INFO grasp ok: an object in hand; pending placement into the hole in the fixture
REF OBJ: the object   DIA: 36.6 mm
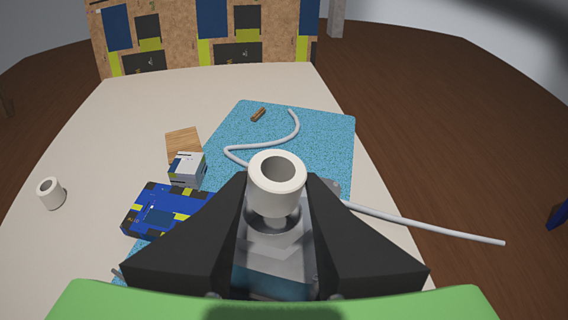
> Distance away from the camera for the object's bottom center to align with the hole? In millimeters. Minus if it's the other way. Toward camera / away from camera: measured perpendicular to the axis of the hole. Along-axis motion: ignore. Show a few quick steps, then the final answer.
Bottom at [272, 195], hole at [272, 210]
Gap along the axis ≈ 14.4 mm
Pushed straight in, it lands at [272, 208]
Its miss has a component of 1.4 px away from the camera
Scale that way ≈ 1.07 px/mm
Offset = 1.4 / 1.07 = 1.3 mm
Final answer: -1.3

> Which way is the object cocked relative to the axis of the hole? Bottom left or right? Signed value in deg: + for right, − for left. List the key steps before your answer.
Bottom at [272, 195]
20 mm back along its center line: [276, 176]
If it were straight, that would be at [272, 173]
The difference has a component of 3.9 px right
At about 1.59 px/mm, that's 3.9 / 1.59 = 2.5 mm
Its back end leans asin(2.5 / 20) = 7° that way, so its bottom points left
Final answer: -7

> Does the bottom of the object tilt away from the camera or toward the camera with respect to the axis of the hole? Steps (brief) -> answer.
If it were straight, the object would be seen about 43° from end-on
It's seen about 37° from end-on
Its back end leans 43 - 37 = 6° toward the camera, so its bottom points away from the camera
Final answer: Away

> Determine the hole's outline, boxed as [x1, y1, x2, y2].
[244, 190, 300, 233]
